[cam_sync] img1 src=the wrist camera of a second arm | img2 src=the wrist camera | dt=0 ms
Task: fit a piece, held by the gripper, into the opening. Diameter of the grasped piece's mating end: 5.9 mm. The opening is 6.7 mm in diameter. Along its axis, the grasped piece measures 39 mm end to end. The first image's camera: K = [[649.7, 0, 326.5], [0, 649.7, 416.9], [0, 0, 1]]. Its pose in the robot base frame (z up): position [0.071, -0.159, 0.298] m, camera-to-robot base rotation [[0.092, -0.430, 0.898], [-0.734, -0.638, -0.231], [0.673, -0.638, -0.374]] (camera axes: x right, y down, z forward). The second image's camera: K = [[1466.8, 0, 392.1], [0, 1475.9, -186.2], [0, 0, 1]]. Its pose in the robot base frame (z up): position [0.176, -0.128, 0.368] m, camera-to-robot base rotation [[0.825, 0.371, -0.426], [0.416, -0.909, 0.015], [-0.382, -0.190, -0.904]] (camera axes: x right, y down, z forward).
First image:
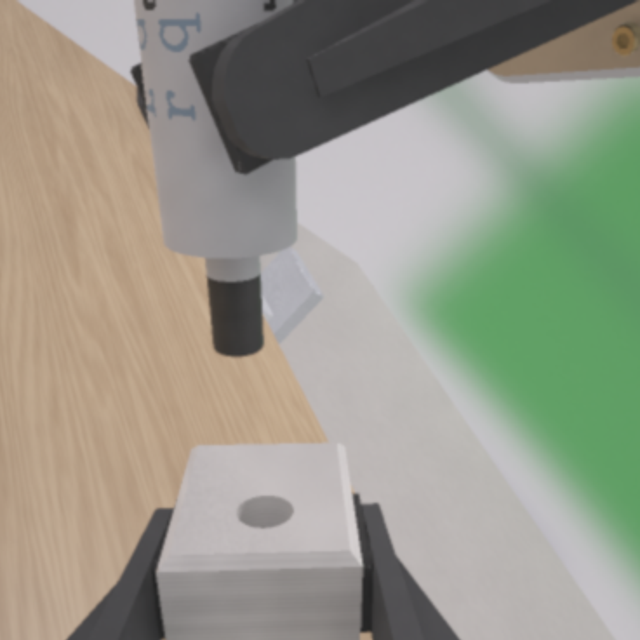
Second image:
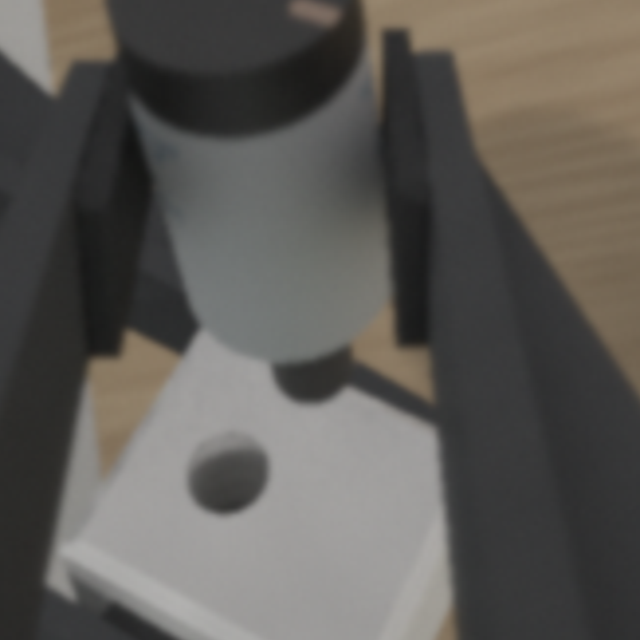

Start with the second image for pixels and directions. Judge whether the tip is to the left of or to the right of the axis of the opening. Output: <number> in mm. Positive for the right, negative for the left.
7
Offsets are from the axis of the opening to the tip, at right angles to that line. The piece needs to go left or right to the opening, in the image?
Left
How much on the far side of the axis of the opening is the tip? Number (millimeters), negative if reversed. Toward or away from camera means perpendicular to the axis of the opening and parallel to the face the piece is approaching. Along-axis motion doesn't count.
-2
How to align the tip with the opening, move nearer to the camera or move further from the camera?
Further
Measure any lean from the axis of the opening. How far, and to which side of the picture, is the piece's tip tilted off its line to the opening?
3° to the right
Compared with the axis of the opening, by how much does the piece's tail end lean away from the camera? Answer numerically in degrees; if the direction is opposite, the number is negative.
3
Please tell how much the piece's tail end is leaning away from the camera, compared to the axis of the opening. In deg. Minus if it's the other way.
3
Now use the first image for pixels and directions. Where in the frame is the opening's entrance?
(265, 511)
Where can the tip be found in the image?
(238, 346)
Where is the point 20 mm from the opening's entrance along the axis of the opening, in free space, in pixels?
(257, 351)
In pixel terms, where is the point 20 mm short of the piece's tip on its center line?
(225, 163)
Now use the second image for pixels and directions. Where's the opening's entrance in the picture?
(227, 472)
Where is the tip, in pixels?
(313, 368)
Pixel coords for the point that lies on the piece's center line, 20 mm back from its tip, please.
(277, 194)
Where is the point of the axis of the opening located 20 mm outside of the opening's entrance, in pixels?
(203, 340)
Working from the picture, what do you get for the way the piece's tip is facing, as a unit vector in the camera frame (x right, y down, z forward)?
[0.08, 0.78, 0.62]
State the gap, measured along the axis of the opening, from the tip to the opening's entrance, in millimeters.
18
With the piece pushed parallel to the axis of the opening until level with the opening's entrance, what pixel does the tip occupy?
(324, 483)
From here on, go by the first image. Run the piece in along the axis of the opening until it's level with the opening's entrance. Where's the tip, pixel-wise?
(246, 478)
